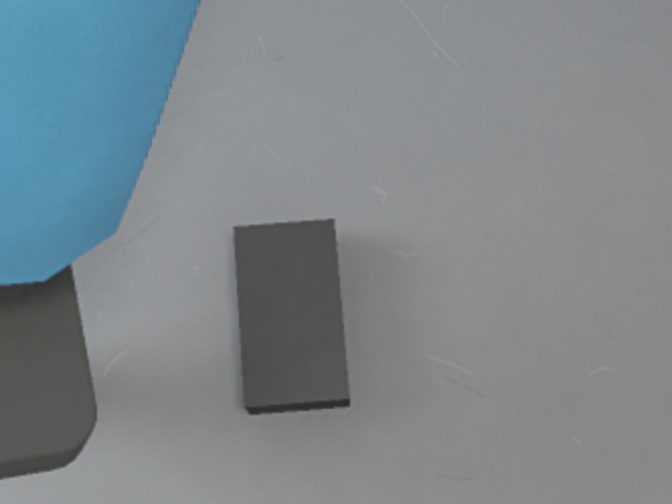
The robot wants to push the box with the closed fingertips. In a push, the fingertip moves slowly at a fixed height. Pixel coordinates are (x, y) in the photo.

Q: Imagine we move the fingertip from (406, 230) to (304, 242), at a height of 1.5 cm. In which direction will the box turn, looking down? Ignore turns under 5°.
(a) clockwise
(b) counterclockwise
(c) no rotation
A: b
